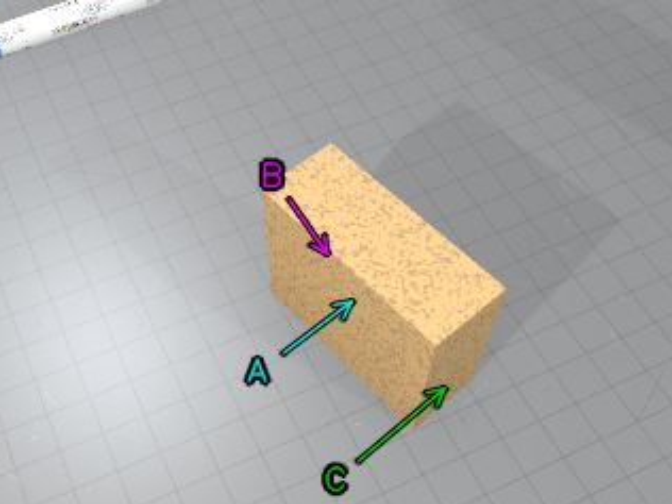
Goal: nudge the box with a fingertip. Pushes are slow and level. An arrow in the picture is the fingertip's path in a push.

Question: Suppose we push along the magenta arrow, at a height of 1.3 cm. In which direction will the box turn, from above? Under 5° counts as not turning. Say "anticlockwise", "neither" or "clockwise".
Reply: neither

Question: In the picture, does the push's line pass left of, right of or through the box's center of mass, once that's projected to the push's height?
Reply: Through it

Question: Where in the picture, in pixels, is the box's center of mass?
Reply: [373, 291]
